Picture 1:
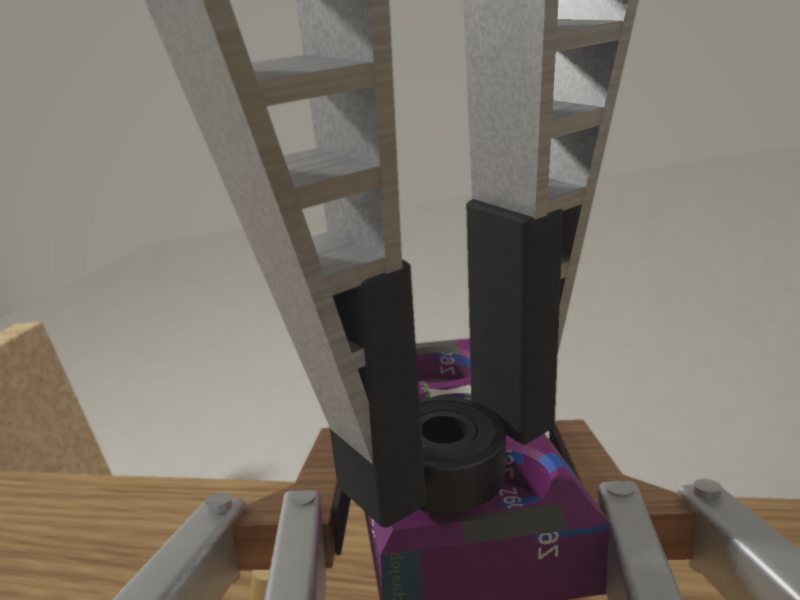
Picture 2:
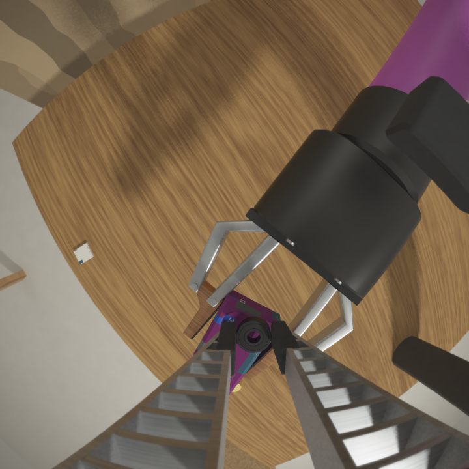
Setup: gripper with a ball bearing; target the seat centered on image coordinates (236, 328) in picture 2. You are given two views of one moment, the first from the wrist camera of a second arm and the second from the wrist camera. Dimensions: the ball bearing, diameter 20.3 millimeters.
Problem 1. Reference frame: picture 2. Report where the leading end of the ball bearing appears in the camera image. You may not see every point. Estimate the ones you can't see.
(253, 332)
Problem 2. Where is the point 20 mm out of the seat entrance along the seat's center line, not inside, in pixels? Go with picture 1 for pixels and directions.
(492, 367)
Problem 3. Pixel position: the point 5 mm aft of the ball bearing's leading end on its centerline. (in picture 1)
(444, 447)
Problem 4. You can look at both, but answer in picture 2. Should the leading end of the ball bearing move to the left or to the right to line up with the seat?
Left
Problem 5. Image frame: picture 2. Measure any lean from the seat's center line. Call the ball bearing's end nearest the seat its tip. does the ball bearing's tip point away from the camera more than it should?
yes
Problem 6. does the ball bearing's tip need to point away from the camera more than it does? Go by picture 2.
no
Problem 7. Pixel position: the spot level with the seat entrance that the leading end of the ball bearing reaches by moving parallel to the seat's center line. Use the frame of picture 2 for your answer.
(253, 329)
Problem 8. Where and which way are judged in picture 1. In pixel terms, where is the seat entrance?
(492, 471)
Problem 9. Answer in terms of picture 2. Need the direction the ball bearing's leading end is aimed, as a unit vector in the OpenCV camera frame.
[0.06, 0.05, 1.00]
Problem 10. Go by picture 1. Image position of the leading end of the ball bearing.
(444, 471)
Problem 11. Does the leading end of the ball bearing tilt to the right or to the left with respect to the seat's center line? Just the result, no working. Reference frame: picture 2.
Left
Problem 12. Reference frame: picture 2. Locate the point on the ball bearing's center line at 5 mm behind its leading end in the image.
(253, 335)
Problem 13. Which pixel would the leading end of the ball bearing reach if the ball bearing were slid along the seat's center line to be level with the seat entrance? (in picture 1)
(444, 490)
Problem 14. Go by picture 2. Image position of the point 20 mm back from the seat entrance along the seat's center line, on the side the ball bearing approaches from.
(232, 343)
